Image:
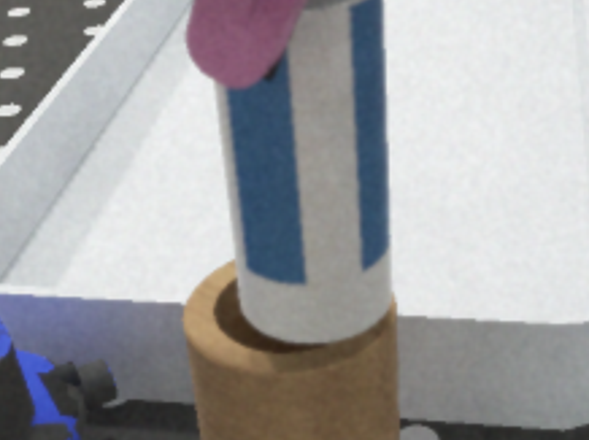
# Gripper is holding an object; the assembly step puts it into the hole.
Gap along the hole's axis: 0.46 cm
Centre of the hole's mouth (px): [289, 304]
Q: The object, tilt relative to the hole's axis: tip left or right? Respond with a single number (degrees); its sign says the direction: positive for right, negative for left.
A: 0
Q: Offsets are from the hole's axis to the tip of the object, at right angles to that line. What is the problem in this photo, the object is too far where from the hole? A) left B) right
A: B
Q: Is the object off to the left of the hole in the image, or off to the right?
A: It's off to the right.
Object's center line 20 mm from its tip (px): [306, 172]
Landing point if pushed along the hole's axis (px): [318, 323]
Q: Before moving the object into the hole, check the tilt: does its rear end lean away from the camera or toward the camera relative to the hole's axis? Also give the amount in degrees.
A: Toward, 1°
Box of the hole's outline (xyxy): [214, 261, 365, 353]
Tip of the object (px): [316, 296]
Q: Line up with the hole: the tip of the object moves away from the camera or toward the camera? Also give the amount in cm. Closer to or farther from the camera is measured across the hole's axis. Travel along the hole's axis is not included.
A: Away, 0.48 cm
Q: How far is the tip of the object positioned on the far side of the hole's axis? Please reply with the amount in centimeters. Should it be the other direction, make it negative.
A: -0.48
